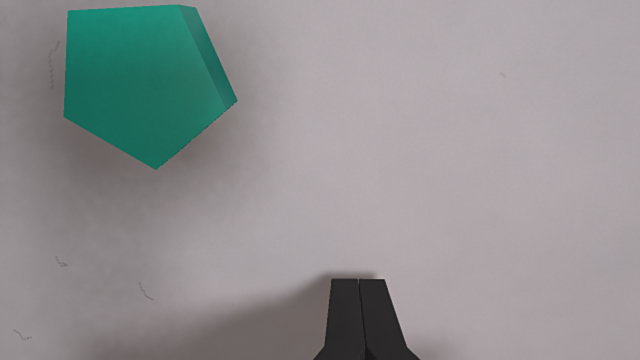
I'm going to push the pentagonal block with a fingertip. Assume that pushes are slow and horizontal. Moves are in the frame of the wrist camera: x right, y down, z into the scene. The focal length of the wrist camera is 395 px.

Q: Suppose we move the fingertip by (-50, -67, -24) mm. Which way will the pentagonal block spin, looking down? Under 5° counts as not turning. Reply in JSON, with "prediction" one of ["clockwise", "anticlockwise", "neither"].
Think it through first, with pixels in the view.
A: The push goes from (357, 305) to (186, 94).
In the view, it goes mostly up.
The center of mass is at (150, 82).
The push's line passes right of the center of mass.
Pushing up, right of the center of mass, turns it counterclockwise.
Answer: {"prediction": "anticlockwise"}

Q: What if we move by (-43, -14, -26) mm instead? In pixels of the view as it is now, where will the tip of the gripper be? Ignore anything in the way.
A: (211, 283)

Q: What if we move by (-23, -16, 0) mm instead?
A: (289, 258)
